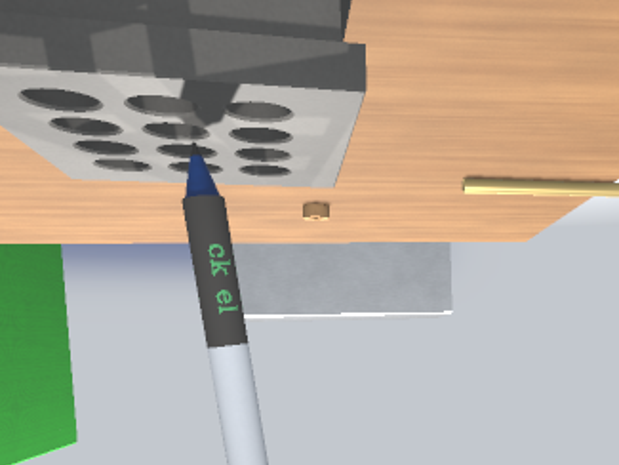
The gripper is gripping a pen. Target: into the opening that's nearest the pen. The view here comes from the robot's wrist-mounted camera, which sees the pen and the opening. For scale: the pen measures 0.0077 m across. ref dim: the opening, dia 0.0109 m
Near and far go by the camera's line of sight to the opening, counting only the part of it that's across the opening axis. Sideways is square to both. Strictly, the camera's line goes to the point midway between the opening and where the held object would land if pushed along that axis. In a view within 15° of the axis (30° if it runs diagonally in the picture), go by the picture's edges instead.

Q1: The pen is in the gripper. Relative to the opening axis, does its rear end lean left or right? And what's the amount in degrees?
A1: 6° right
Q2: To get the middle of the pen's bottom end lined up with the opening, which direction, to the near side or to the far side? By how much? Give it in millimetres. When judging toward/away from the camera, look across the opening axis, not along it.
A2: 0.9 mm to the near side
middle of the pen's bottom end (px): [193, 142]
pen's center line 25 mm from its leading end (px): [216, 275]
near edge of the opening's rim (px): [175, 123]
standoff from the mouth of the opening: 1.6 mm
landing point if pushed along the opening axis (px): [193, 134]
